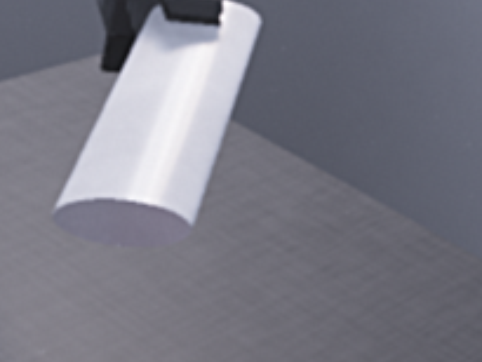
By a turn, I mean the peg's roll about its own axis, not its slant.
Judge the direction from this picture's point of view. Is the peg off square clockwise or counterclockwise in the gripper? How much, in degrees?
12° counterclockwise

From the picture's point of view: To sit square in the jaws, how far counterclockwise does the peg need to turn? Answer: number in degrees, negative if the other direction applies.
-12

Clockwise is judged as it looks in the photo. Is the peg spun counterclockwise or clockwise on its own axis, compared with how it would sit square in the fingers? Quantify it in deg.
12° counterclockwise
